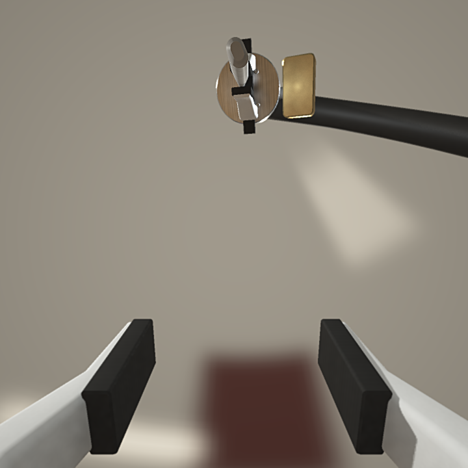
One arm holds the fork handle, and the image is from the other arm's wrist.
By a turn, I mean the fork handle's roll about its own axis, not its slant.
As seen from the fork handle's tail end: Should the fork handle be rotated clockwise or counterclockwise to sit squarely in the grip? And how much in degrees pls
Counterclockwise, 22 degrees

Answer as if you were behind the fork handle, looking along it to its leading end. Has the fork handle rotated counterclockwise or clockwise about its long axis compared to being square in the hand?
Clockwise
